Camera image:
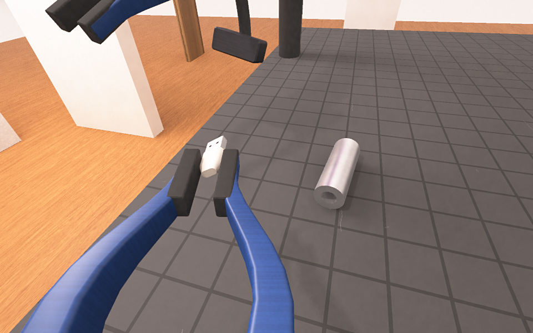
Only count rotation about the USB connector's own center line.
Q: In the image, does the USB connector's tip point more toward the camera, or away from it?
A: away
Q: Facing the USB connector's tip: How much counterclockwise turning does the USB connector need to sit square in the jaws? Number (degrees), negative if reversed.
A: 30.0
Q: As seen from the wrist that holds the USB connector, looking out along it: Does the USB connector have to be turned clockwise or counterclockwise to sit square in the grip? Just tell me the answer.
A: clockwise
